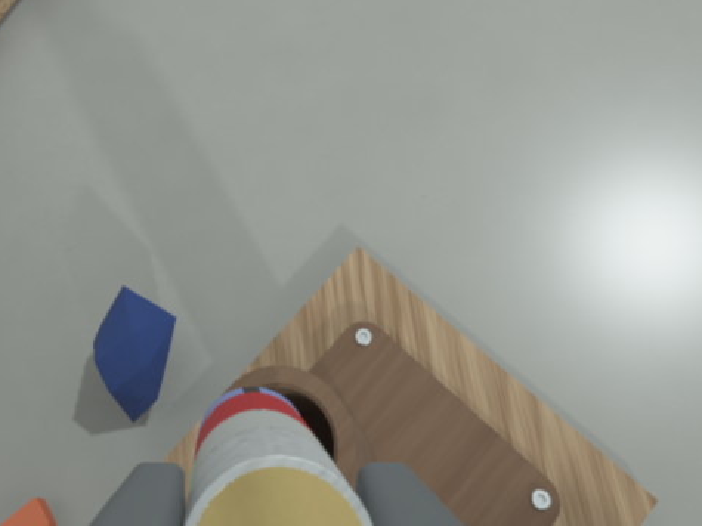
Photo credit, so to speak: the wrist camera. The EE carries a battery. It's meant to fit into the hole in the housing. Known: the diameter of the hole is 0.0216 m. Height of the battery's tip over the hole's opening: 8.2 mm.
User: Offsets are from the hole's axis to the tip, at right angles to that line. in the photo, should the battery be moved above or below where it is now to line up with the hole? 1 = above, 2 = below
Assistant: 1
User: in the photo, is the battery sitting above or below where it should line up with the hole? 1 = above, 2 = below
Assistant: 2
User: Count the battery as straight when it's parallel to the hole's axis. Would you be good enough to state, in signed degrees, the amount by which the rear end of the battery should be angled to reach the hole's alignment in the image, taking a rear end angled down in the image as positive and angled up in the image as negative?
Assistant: -14°
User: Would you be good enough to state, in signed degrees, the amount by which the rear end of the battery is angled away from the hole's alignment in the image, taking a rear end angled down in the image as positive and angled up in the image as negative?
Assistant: +14°
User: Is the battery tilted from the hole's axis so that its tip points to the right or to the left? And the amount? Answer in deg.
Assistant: Left, 13°
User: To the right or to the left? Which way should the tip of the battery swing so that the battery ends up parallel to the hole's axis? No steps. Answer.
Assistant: Right
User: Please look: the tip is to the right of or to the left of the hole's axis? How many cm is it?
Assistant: Left, 0.4 cm
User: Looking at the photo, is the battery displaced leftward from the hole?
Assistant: Yes
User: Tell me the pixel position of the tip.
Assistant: (252,445)
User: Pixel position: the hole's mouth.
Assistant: (278,445)
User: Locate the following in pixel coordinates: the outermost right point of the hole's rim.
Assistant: (333,443)
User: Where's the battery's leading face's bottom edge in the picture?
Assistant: (252,506)
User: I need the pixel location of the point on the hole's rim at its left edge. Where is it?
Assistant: (224,446)
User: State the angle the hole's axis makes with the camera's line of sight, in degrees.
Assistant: 10°
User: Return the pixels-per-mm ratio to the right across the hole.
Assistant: 5.0
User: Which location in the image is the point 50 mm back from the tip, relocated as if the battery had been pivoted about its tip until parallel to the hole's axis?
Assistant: (181,414)
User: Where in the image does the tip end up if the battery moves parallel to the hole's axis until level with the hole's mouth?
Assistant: (260,449)
